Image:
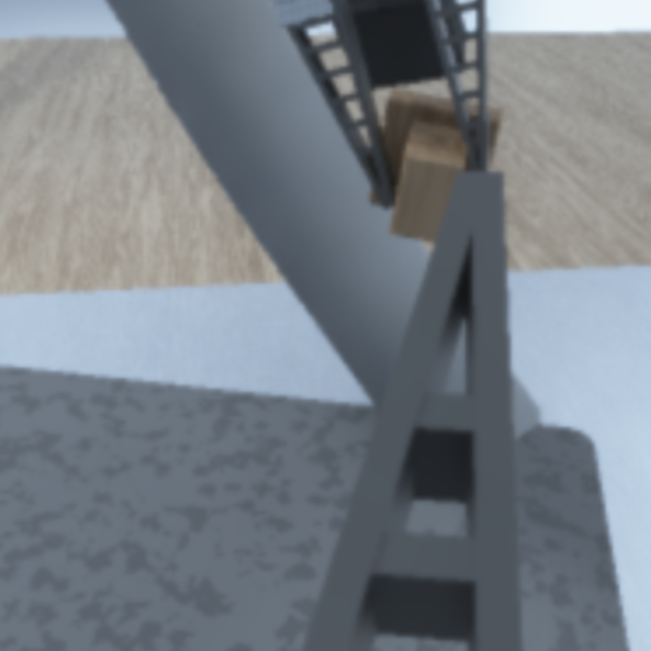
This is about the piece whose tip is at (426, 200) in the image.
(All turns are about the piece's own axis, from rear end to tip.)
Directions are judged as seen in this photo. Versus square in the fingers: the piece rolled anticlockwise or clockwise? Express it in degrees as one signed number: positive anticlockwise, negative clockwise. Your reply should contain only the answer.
-27

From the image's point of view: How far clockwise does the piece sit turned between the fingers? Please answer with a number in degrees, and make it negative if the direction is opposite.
+27
